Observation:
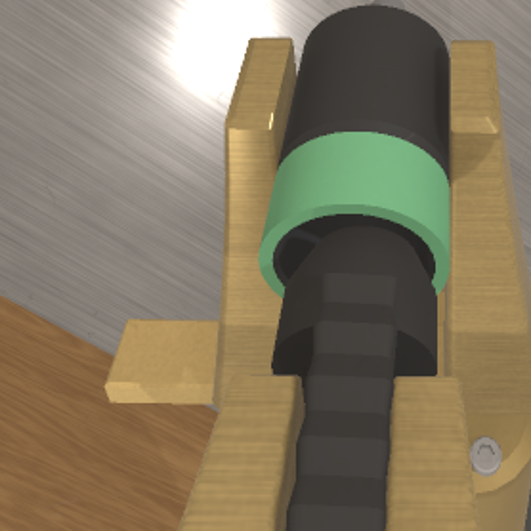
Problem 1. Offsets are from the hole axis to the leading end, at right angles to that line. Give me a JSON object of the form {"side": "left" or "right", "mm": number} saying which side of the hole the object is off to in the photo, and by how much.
{"side": "right", "mm": 1.1}
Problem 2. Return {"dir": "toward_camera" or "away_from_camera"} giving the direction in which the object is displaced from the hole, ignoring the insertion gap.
{"dir": "toward_camera"}
